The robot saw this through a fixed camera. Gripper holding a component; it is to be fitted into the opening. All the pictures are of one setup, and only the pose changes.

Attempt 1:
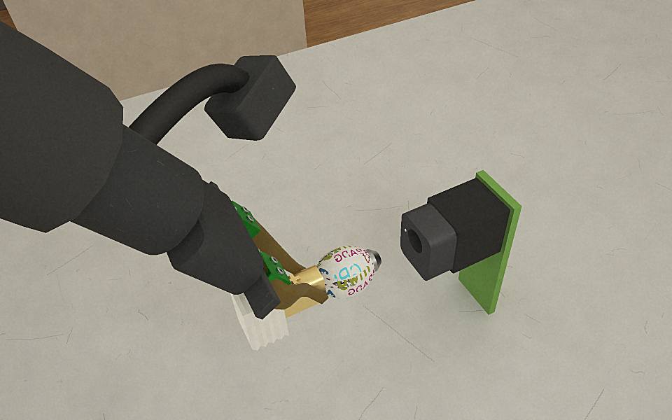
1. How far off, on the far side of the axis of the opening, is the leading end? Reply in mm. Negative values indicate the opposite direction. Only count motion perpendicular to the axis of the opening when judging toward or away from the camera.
0.0

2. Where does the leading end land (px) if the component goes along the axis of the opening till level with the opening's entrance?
(415, 241)

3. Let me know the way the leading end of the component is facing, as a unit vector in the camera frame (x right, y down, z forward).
[0.89, -0.36, 0.29]

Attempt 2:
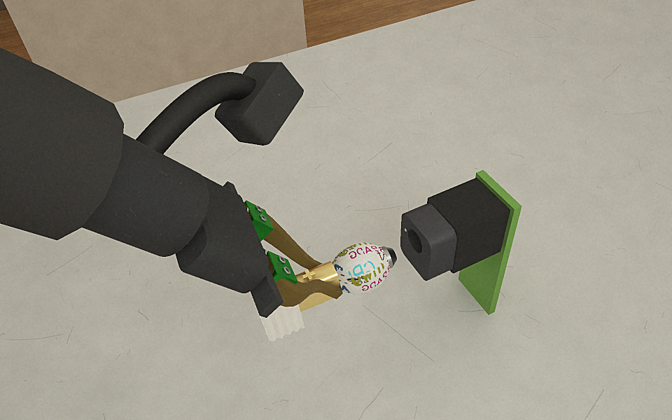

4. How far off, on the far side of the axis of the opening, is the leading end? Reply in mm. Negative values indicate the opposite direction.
3.7

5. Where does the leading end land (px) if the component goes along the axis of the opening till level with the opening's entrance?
(414, 245)

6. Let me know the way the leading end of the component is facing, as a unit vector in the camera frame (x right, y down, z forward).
[0.92, -0.35, 0.19]

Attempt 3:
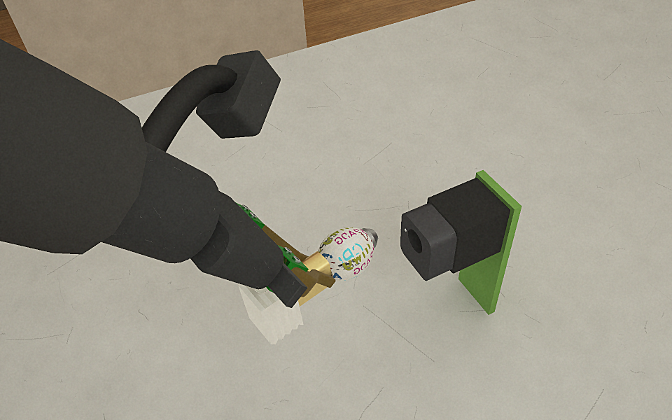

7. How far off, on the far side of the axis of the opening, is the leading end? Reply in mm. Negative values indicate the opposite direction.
8.8

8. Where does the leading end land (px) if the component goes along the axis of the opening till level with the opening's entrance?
(401, 222)

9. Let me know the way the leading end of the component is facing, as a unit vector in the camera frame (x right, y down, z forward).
[0.78, -0.50, 0.38]

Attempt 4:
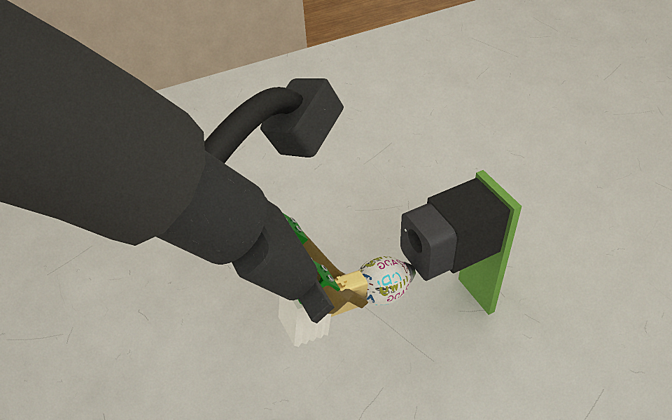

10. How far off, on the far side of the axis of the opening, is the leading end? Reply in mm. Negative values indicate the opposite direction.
24.9

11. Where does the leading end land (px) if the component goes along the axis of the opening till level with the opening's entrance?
(413, 269)

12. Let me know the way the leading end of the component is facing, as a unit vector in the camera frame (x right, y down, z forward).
[0.88, -0.24, 0.42]

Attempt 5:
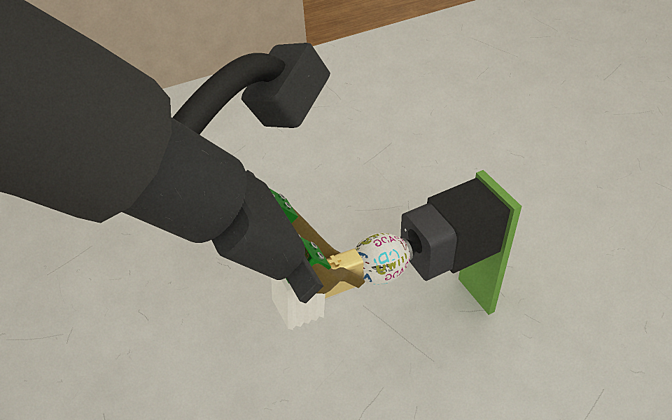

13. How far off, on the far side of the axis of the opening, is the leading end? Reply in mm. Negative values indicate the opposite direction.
1.6

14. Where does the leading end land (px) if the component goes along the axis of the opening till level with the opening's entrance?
(415, 245)

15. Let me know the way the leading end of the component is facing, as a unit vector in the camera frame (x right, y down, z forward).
[0.89, -0.28, 0.37]

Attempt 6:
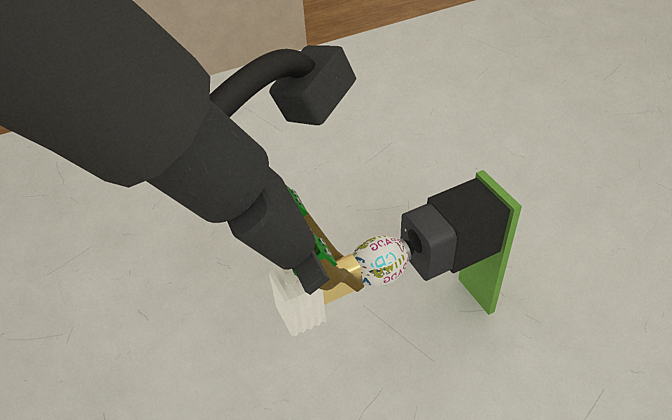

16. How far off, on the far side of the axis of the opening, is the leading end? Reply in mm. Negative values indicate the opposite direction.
5.3

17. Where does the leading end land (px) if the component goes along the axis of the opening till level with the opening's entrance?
(413, 245)

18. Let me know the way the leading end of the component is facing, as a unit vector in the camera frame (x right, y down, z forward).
[0.89, -0.36, 0.29]

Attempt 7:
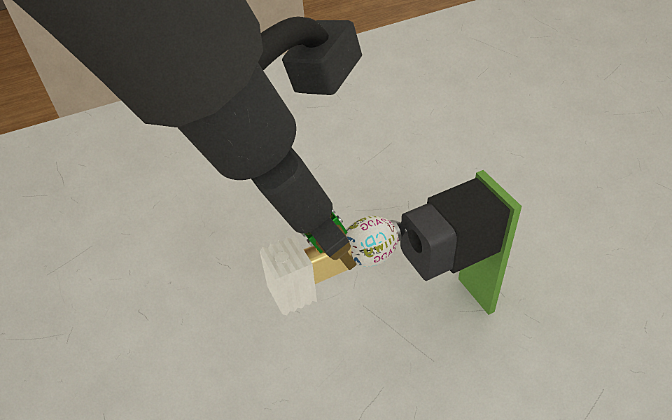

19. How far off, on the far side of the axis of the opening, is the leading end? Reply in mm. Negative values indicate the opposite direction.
7.4

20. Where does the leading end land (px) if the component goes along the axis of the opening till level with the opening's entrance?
(403, 226)

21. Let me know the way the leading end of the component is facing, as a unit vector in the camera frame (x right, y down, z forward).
[0.89, -0.36, 0.29]

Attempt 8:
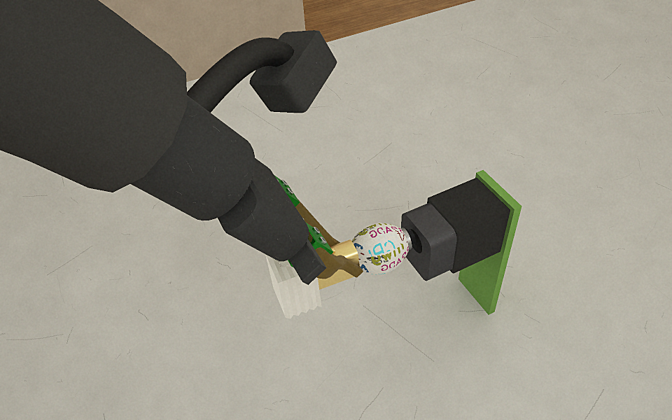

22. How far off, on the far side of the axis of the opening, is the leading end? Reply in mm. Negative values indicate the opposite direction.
-2.1

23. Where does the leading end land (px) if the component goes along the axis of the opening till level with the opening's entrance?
(413, 235)

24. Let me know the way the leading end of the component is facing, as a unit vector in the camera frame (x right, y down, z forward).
[0.92, -0.31, 0.22]
